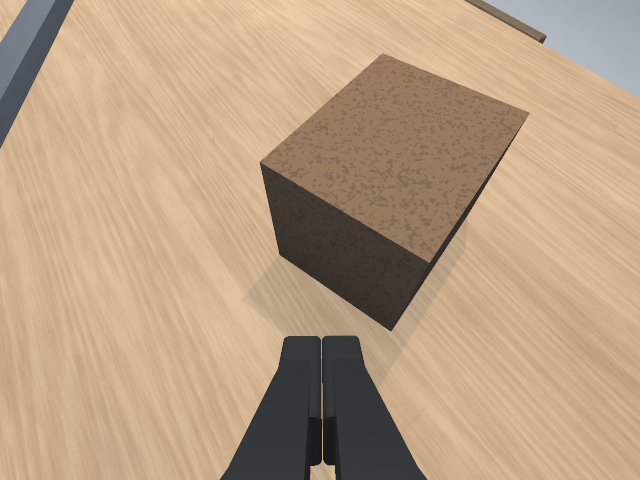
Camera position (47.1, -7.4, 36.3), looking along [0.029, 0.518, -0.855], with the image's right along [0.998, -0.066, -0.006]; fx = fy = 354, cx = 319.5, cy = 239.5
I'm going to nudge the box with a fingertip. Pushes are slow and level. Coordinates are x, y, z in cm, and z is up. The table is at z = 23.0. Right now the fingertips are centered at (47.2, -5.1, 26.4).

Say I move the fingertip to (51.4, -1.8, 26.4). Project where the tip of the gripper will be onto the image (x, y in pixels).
(442, 239)

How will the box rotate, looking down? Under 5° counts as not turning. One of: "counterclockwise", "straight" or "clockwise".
counterclockwise
